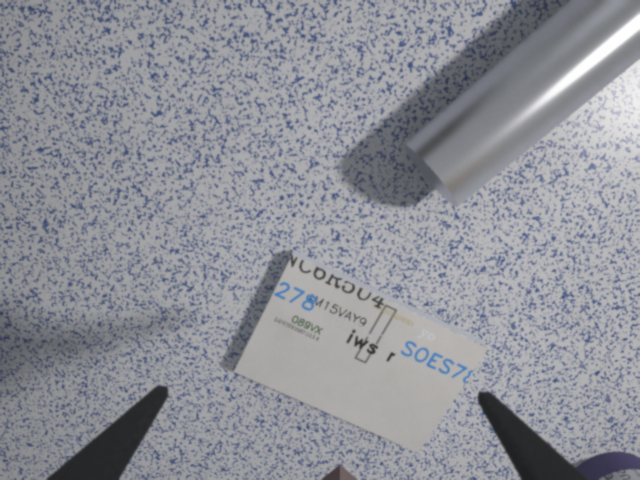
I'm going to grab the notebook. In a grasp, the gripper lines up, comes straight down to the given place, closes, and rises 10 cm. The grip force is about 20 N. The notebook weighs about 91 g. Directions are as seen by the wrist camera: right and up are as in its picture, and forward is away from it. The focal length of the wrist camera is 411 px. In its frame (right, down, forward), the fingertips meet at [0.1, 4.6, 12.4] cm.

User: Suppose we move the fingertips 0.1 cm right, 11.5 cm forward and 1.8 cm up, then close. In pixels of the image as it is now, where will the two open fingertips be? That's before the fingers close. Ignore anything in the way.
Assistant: [243, 287] and [403, 289]

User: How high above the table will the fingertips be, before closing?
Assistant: 0.5 cm

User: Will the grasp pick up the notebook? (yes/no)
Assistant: no

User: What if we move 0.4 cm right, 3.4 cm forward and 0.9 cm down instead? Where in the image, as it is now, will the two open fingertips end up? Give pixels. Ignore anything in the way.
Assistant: [211, 383] and [454, 387]

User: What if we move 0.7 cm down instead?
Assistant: [167, 415] and [478, 421]

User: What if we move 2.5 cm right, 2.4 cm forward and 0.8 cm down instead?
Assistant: [262, 388] and [522, 392]

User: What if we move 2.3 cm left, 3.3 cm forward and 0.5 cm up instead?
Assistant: [138, 345] and [382, 349]

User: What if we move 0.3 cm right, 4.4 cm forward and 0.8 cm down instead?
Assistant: [215, 372] and [443, 376]

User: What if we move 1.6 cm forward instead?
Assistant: [185, 374] and [459, 378]

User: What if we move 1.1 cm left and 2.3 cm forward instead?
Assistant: [162, 367] and [422, 371]

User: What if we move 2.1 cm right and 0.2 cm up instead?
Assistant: [237, 383] and [547, 389]
